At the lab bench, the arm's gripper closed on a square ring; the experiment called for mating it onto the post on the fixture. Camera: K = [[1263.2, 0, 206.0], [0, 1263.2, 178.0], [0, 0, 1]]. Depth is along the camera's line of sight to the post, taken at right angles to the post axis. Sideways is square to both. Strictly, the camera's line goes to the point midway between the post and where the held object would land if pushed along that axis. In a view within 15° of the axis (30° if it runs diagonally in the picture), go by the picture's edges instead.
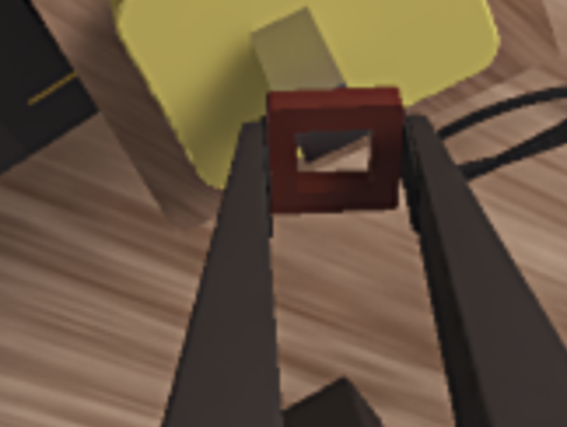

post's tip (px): (326,124)
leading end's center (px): (331,141)
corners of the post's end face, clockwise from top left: (280,113), (345,82), (370,134), (307,164)
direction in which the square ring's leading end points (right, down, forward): [-0.01, -0.61, 0.79]
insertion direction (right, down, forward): [-0.16, -0.56, 0.82]
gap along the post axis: 3.5 mm
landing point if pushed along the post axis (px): (325,128)
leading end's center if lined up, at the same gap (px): (331,137)
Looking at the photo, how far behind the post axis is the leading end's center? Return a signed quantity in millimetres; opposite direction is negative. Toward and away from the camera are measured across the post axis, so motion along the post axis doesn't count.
0.7
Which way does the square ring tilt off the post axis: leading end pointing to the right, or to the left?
right
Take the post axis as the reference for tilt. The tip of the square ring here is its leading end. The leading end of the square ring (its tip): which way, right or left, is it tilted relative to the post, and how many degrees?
Right, 10°
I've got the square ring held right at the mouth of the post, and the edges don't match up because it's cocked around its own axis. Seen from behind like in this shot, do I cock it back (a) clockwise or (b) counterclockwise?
b
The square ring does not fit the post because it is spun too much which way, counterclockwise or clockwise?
clockwise
